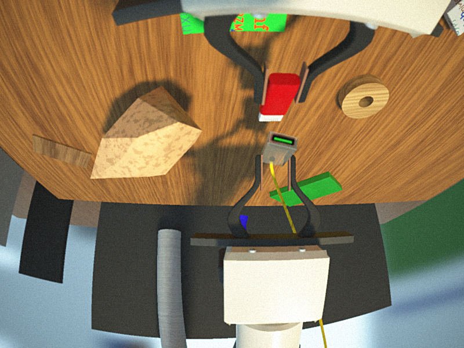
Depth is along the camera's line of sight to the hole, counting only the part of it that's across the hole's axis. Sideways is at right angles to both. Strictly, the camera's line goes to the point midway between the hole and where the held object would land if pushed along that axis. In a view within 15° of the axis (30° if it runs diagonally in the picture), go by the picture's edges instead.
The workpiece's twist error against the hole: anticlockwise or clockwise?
The twist error is anticlockwise.
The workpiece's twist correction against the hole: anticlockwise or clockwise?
The twist correction is clockwise.
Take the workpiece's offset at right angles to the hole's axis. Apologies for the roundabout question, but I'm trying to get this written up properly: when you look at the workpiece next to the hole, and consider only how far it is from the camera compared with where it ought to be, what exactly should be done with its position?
Move it closer to the camera
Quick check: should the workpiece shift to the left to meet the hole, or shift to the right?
It should shift to the right.
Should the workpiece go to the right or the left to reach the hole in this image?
The right
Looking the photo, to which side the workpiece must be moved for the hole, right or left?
Right
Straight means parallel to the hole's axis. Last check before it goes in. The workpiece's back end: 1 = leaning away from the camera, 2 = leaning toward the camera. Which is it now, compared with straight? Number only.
1
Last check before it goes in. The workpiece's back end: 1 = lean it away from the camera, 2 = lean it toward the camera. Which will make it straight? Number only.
2
